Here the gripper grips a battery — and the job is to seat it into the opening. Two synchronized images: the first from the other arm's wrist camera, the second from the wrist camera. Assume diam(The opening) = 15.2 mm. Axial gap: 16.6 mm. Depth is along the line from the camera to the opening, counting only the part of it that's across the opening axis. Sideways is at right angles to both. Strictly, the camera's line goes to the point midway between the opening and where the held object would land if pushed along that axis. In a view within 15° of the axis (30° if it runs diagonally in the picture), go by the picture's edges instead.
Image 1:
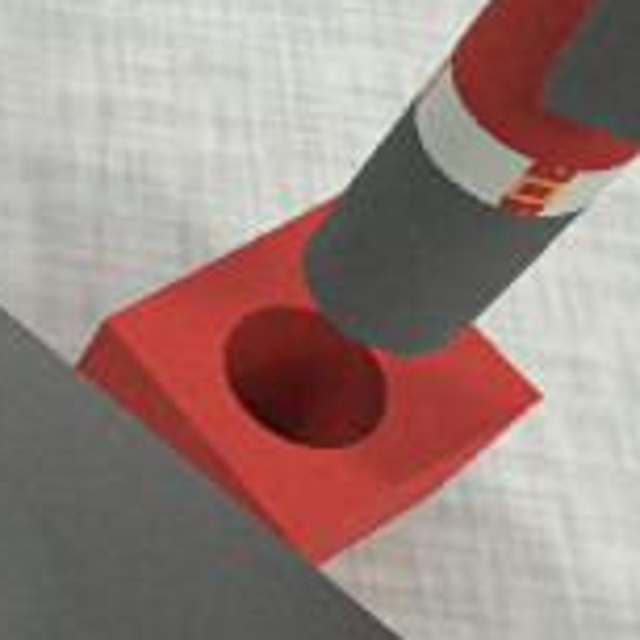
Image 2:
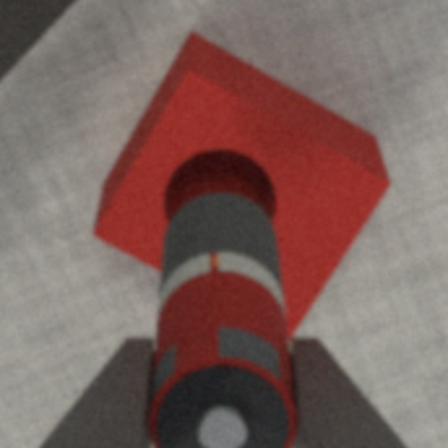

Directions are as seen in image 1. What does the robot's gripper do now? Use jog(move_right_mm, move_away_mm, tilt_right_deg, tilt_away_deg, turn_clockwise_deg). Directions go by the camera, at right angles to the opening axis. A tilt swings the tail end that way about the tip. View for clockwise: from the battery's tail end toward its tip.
jog(0.0, 0.0, 0, 0, 0)
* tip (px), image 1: (384, 283)
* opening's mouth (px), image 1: (305, 375)
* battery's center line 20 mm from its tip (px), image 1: (502, 147)
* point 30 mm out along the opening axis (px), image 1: (460, 197)
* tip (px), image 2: (220, 246)
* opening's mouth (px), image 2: (219, 203)
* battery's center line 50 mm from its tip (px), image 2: (222, 426)
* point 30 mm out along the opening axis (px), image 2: (220, 285)
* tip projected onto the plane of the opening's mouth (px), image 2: (219, 203)
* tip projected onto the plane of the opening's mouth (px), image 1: (304, 375)
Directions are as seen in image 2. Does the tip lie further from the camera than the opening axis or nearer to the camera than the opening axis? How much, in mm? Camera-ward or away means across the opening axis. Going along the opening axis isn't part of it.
0 mm
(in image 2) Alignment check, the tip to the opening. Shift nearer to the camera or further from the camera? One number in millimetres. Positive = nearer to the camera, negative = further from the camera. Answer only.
0
